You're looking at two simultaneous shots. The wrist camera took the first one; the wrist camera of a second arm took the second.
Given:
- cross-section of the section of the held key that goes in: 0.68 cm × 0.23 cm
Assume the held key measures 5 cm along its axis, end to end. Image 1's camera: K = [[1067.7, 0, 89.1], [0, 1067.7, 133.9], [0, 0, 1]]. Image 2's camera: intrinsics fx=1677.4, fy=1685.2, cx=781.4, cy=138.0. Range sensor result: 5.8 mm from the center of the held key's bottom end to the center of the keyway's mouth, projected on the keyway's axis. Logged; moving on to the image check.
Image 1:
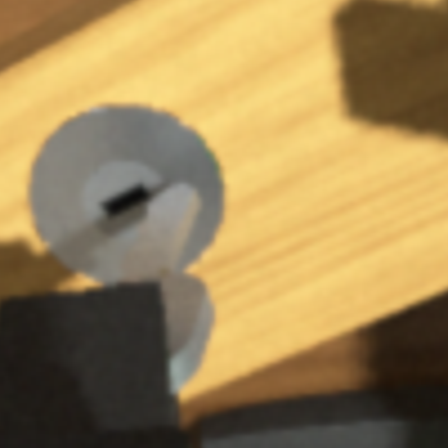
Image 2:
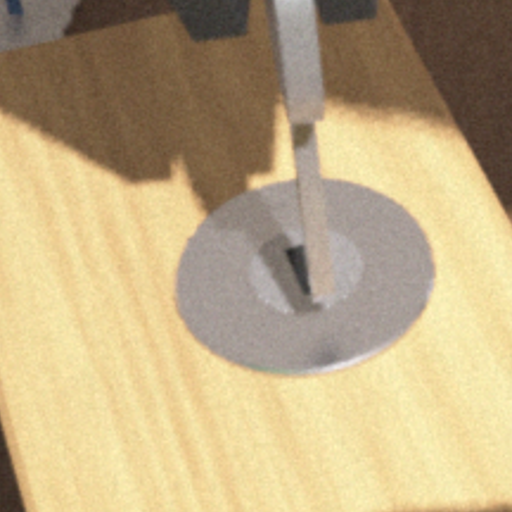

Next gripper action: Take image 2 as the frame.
Swing the held key's tail end 9.3° nearer to the camera, pivoting on its leading end. Turn it 9.6° anticlockwise, as seen from its tail end. Move the held key 1 mm to the left and 9 mm further from the camera. Then push it straight in.
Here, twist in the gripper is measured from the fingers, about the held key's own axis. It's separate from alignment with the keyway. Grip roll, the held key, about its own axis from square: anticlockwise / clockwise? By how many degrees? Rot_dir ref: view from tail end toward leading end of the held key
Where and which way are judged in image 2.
Anticlockwise, 14.5°
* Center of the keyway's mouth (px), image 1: (125, 200)
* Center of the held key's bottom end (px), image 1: (179, 192)
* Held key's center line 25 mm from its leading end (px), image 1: (139, 279)
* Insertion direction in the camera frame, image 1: [0.12, -0.32, 0.94]
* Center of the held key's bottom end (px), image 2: (322, 295)
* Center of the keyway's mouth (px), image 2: (306, 268)
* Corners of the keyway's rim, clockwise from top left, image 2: (284, 249), (308, 242), (329, 287), (303, 295)
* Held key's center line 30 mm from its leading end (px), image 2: (295, 75)
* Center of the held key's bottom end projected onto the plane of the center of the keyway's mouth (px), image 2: (325, 326)
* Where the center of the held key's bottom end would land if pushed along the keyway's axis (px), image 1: (180, 178)
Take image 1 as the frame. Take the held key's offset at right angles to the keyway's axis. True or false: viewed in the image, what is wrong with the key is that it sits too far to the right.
True
